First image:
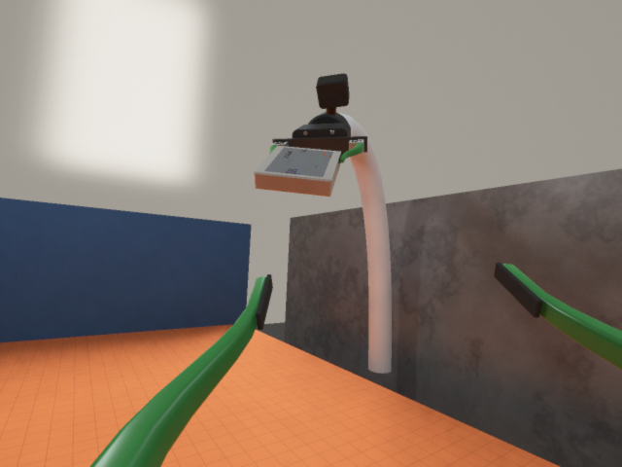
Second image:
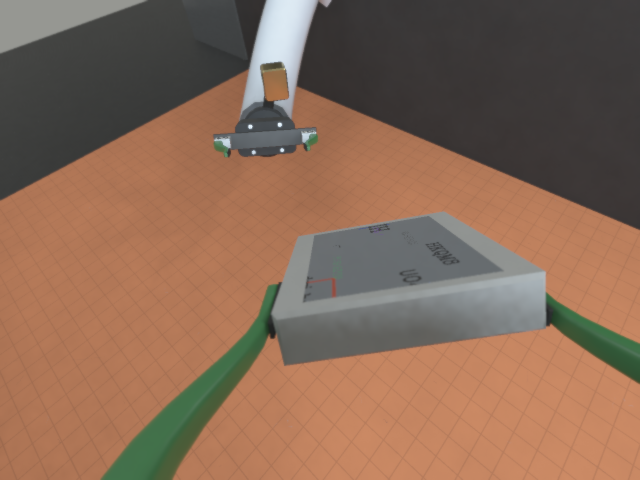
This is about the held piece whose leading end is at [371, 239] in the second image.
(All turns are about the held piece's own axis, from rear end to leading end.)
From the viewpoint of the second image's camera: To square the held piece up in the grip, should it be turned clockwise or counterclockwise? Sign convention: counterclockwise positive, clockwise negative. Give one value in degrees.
-7
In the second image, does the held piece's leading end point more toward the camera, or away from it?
away
